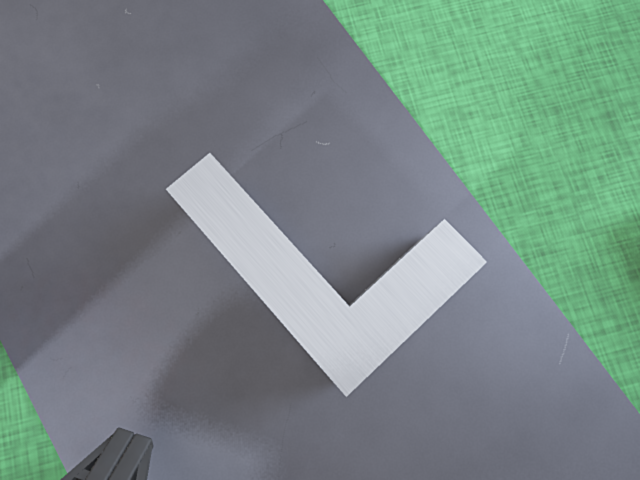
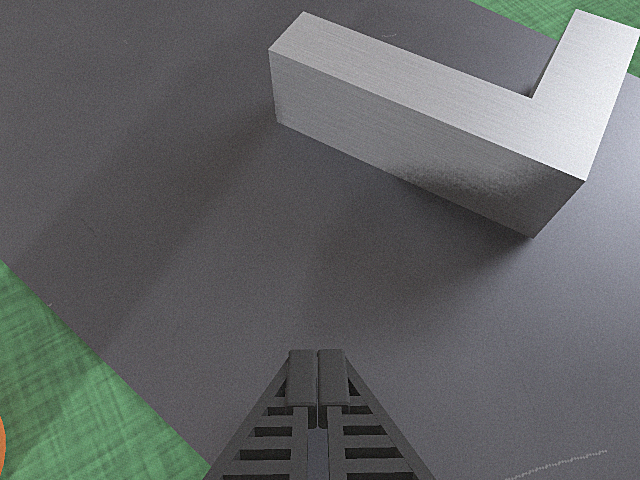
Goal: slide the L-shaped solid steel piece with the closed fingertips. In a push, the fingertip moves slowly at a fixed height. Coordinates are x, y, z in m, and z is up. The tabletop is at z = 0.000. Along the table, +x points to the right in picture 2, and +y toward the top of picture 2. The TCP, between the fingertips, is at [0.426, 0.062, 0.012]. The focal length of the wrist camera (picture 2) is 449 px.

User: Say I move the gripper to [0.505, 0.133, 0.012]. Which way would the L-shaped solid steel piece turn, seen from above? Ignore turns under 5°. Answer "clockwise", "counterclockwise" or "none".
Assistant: counterclockwise

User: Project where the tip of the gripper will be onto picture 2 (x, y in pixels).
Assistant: [541, 155]
